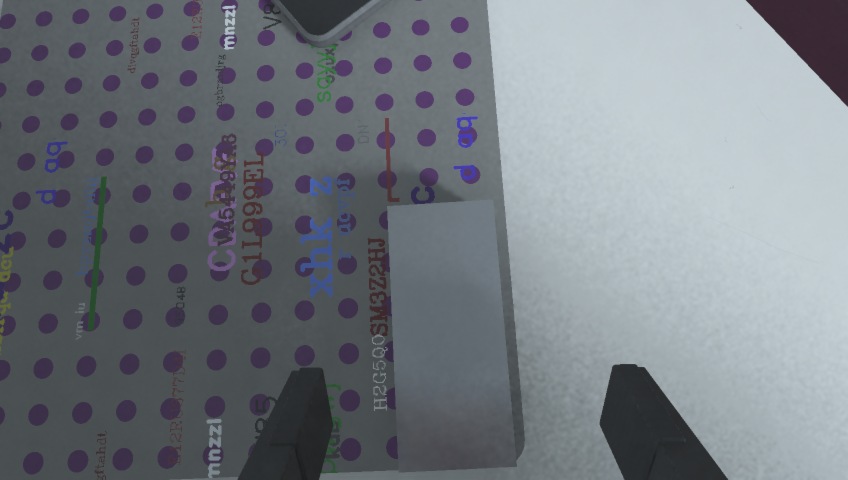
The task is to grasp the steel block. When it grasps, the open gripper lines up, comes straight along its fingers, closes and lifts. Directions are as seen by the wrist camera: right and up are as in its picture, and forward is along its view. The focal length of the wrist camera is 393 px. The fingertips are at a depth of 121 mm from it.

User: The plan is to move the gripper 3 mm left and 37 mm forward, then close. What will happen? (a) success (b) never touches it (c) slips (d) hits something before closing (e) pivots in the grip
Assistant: a

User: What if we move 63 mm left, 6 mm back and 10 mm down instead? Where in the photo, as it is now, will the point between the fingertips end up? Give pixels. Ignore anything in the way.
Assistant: [253, 438]

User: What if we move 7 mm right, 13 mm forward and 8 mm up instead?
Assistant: [481, 358]
